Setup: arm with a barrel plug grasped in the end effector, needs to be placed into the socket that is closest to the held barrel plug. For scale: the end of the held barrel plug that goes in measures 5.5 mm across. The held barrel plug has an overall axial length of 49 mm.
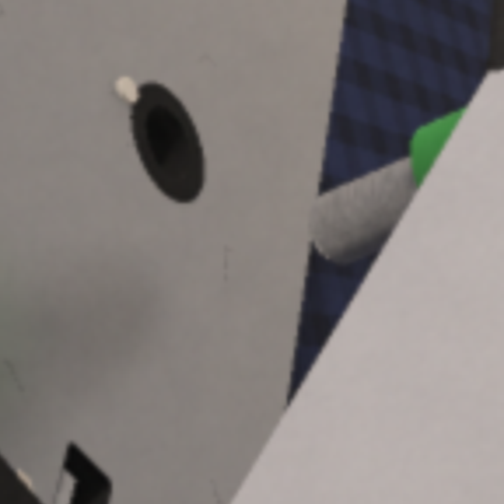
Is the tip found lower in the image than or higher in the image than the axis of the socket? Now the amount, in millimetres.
10.6 mm lower

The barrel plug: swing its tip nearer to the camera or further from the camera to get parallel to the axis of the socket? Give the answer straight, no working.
nearer

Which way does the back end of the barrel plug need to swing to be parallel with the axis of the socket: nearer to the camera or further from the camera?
further

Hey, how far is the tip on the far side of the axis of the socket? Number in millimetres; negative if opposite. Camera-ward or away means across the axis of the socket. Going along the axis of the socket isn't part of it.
1.5

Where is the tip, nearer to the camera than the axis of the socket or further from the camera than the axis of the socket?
further

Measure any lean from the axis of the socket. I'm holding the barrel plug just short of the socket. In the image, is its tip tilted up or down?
Down
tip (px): [324, 233]
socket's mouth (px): [168, 142]
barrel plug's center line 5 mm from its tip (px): [378, 210]
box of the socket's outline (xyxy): [145, 105, 190, 179]
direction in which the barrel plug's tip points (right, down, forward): [-0.85, 0.40, 0.34]
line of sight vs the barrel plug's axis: 60 degrees
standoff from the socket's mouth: 8.8 mm
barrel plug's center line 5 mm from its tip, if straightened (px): [382, 212]
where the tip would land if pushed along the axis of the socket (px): [224, 270]
